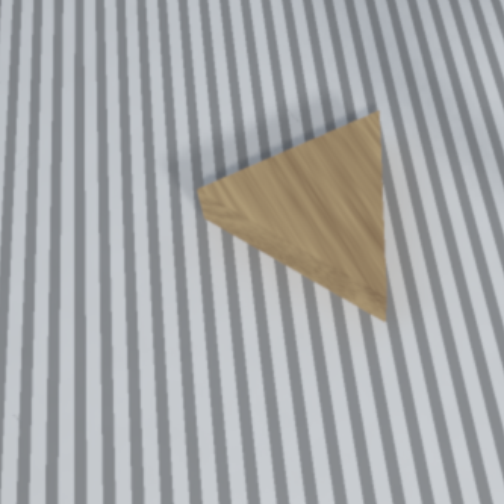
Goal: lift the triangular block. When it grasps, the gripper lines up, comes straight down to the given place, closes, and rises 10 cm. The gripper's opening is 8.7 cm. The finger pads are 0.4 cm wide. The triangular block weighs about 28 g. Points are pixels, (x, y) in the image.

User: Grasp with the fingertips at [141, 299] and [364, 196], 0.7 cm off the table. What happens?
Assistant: A finger hits the triangular block on the way in.
